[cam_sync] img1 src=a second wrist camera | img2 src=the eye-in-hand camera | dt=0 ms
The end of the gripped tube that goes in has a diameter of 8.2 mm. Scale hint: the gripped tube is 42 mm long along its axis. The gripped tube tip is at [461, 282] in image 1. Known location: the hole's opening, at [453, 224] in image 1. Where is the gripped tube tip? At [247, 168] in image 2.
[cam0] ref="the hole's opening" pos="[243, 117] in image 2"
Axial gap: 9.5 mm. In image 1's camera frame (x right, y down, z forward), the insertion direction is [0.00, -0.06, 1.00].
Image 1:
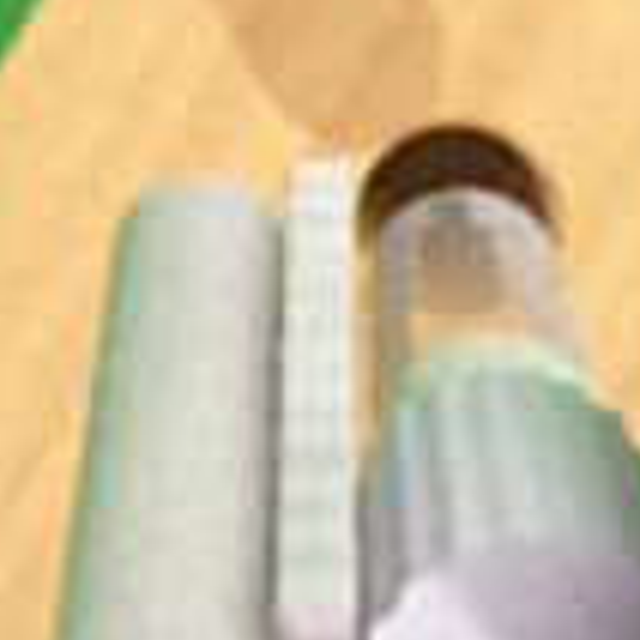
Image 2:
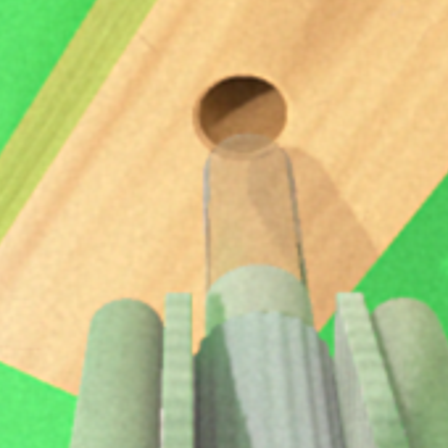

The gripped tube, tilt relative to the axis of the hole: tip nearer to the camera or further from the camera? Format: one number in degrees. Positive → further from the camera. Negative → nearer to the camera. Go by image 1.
0
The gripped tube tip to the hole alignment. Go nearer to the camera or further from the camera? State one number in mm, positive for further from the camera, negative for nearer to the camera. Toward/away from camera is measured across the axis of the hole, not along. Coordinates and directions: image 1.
+0.1
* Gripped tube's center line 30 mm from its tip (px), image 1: [508, 551]
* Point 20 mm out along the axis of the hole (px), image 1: [475, 363]
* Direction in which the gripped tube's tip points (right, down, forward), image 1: [-0.01, -0.06, 1.00]
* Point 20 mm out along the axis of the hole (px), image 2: [252, 233]
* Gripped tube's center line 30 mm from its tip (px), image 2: [263, 391]
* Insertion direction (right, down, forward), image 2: [0.00, -0.44, 0.90]
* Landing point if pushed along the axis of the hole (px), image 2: [243, 118]
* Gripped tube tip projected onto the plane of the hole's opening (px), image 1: [451, 222]
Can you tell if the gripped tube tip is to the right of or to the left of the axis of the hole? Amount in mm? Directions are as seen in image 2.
Right, 0.1 mm
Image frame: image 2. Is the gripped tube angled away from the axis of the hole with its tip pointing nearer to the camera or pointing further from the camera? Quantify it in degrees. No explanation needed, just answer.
0°
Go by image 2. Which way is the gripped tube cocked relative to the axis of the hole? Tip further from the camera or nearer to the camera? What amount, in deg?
0°
